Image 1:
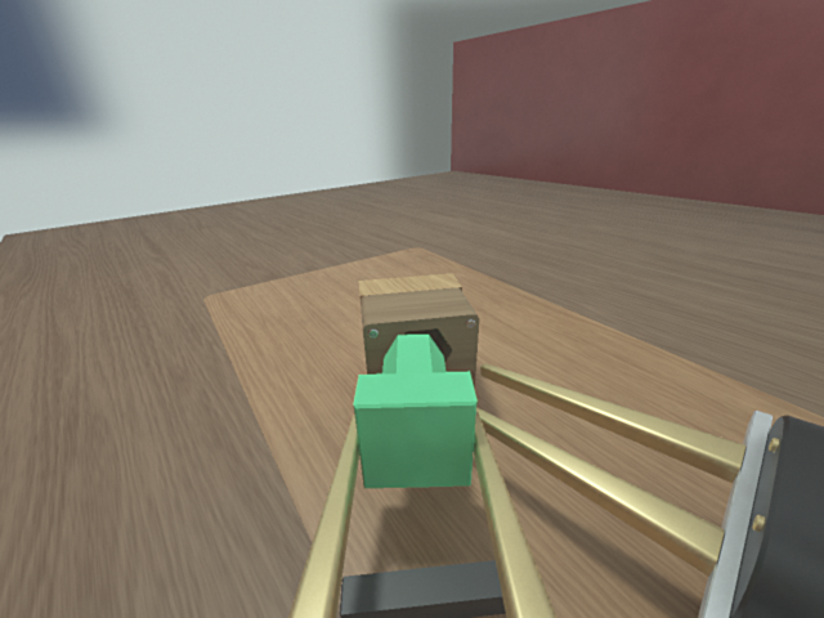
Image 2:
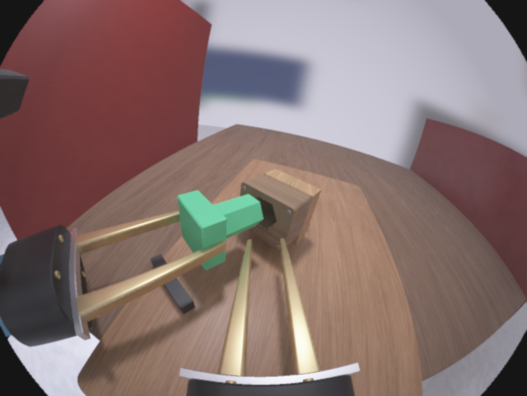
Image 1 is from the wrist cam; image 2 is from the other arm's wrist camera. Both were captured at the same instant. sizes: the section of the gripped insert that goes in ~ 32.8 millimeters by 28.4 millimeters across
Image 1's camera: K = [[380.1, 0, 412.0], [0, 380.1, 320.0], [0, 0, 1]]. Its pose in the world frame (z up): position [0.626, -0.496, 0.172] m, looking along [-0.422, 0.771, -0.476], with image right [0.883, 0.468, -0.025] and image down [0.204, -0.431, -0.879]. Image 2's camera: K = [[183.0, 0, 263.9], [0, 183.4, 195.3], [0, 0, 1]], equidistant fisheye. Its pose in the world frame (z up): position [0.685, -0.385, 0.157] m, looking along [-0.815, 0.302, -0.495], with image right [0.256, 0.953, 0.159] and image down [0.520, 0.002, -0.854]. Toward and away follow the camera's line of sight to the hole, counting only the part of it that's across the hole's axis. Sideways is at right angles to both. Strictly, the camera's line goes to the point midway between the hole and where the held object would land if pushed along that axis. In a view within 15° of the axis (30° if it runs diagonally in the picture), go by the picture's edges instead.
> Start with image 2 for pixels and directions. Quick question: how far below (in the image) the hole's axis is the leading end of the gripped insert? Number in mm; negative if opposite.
-8.0
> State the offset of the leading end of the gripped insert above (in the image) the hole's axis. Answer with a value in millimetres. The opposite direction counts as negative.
8.0
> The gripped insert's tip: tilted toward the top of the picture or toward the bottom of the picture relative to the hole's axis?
down
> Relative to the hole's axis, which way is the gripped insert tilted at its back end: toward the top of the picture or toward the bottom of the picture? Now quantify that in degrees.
7° up
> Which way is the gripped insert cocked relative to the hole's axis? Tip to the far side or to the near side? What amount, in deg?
5° to the near side
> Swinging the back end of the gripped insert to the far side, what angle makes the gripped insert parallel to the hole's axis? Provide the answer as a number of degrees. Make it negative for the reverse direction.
-5
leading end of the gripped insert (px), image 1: (413, 357)
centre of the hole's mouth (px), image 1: (422, 353)
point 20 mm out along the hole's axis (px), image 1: (428, 374)
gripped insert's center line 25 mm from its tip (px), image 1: (414, 385)
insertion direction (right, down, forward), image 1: [-0.15, -0.47, 0.87]
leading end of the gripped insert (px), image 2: (252, 210)
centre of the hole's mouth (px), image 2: (262, 213)
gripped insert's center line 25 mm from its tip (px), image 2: (231, 218)
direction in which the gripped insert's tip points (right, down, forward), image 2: [0.71, -0.24, 0.66]
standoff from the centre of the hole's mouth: 9.5 mm
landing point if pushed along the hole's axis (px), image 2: (258, 206)
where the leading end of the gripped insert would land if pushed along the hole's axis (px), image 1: (411, 348)
